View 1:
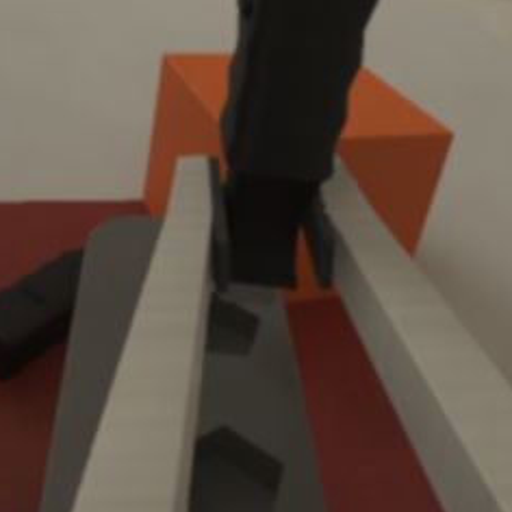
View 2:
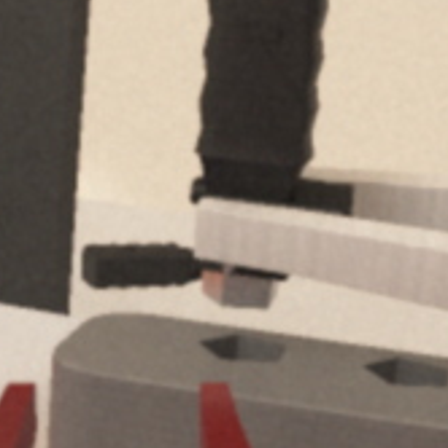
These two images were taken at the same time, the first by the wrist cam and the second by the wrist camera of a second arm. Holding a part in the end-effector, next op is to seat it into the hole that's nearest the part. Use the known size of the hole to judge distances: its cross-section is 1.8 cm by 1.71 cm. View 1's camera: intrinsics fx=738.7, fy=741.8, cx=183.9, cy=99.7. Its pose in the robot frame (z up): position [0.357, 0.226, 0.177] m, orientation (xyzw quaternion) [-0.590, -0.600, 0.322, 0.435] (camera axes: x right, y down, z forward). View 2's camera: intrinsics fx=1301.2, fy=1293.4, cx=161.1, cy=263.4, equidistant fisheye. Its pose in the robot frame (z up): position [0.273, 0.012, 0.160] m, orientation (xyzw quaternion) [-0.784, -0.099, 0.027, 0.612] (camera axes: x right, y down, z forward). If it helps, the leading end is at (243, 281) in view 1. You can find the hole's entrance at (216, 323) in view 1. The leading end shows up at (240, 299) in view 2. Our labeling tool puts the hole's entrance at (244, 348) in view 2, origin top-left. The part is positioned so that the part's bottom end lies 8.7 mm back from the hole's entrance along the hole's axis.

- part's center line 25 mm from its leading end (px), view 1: (268, 165)
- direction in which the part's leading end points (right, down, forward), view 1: [-0.14, 0.90, 0.41]
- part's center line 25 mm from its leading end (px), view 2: (253, 175)
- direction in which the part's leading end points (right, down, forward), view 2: [-0.08, 0.97, 0.25]
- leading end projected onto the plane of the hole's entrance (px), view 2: (236, 341)
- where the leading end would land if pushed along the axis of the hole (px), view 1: (235, 317)
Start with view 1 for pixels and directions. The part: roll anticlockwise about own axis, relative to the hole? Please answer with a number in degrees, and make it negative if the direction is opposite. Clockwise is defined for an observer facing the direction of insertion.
0
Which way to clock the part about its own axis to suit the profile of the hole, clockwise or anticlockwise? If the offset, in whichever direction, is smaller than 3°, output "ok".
ok
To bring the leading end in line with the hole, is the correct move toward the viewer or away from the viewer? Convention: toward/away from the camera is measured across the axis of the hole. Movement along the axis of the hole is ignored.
toward
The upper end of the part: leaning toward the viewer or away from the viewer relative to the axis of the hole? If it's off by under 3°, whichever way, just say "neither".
neither
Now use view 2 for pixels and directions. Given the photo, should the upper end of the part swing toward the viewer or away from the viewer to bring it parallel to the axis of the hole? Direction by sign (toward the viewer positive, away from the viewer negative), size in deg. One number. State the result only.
0
